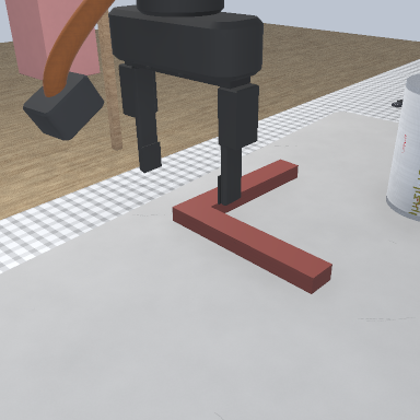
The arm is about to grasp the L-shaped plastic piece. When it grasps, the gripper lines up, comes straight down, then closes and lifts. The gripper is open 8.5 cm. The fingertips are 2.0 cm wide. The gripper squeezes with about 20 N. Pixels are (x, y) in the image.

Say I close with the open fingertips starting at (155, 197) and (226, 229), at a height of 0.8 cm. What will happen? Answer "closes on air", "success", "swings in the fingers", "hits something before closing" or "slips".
hits something before closing
